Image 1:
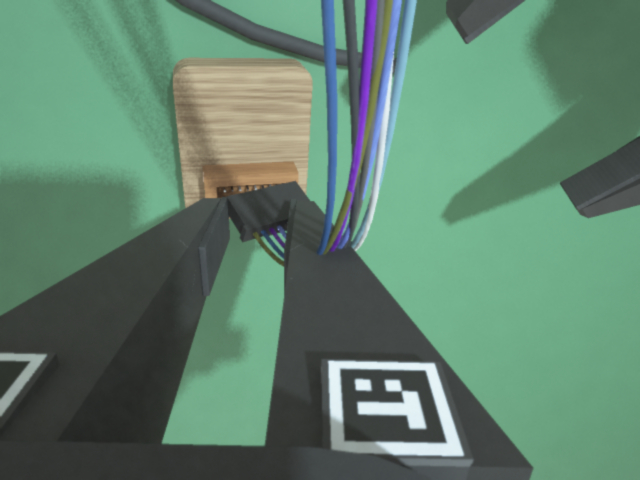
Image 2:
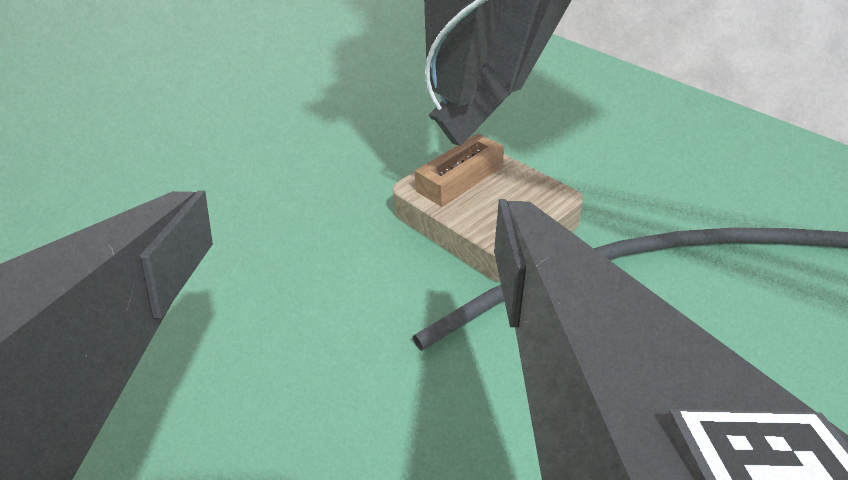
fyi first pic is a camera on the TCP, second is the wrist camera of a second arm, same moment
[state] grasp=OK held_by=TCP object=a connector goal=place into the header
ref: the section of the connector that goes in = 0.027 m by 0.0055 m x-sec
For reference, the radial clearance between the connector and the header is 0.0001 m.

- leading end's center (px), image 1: [260, 193]
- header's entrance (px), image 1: [252, 191]
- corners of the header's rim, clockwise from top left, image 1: [216, 186], [287, 182], [286, 195], [217, 200]
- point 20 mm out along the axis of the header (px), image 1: [260, 217]
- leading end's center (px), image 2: [481, 119]
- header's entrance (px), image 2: [460, 158]
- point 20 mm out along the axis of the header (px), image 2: [459, 113]
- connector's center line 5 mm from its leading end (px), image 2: [474, 109]
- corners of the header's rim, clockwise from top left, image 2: [430, 170], [478, 141], [488, 146], [440, 176]
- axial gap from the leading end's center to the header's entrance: 22.0 mm
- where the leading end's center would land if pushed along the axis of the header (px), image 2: [480, 169]
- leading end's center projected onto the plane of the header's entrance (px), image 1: [252, 165]

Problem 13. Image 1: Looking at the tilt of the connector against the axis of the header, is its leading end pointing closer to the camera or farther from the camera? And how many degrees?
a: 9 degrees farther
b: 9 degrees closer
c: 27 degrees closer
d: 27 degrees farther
c

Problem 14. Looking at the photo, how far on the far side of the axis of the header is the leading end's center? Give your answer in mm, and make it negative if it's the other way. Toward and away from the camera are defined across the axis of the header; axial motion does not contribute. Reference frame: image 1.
-10.6

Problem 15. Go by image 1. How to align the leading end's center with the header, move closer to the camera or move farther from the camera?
farther

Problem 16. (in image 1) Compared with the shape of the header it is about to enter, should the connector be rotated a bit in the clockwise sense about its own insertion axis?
No

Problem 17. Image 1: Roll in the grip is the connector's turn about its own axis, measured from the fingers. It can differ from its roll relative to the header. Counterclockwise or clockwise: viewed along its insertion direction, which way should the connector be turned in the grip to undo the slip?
It should be turned counterclockwise in the grip.

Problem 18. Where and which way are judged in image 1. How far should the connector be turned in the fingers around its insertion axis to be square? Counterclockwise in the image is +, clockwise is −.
20°

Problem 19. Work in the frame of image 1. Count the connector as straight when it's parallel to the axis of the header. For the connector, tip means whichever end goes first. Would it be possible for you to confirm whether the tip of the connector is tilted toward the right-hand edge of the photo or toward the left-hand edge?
It is tilted toward the left-hand edge.
